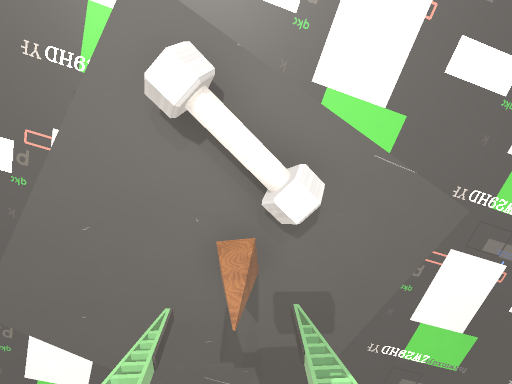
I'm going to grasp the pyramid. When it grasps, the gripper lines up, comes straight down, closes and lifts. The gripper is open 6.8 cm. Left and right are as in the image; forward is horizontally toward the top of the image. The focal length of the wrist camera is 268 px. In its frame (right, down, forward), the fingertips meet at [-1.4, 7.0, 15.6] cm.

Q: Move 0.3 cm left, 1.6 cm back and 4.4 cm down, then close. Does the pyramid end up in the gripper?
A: No.
